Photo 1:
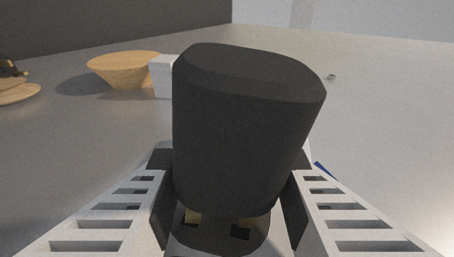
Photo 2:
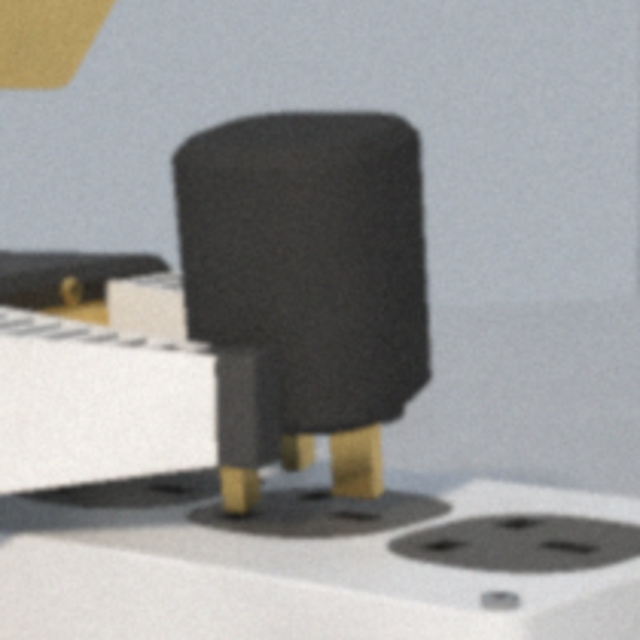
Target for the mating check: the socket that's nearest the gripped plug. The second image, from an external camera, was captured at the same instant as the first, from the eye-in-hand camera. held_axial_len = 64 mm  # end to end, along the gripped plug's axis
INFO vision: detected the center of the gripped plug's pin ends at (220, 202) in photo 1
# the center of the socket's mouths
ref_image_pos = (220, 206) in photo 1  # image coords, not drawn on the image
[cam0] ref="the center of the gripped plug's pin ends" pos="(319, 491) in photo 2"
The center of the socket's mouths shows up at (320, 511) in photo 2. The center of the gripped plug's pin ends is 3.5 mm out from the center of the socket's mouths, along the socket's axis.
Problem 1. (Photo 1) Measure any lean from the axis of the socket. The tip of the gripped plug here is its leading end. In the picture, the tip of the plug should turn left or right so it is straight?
right

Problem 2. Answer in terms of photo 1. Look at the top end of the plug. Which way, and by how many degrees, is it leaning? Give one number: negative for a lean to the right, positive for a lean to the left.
-9.0°

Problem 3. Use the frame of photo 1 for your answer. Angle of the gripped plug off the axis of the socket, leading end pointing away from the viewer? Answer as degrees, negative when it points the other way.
-0.6

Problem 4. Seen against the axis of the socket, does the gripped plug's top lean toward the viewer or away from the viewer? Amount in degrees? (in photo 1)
Away, 0.6°

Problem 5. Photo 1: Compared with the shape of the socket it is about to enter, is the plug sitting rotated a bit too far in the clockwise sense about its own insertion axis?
No

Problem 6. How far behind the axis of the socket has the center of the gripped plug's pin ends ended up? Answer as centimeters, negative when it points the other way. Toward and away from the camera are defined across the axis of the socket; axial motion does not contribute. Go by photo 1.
-0.02
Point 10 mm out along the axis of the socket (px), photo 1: (220, 192)
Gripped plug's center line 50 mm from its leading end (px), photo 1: (241, 105)
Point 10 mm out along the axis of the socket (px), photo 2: (320, 455)
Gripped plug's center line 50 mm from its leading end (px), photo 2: (301, 212)
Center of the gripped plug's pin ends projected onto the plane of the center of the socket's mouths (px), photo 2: (319, 511)
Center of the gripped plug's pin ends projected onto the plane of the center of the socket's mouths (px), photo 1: (220, 206)

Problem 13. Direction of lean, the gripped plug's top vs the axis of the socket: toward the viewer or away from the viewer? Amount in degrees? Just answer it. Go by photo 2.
Toward, 8.6°
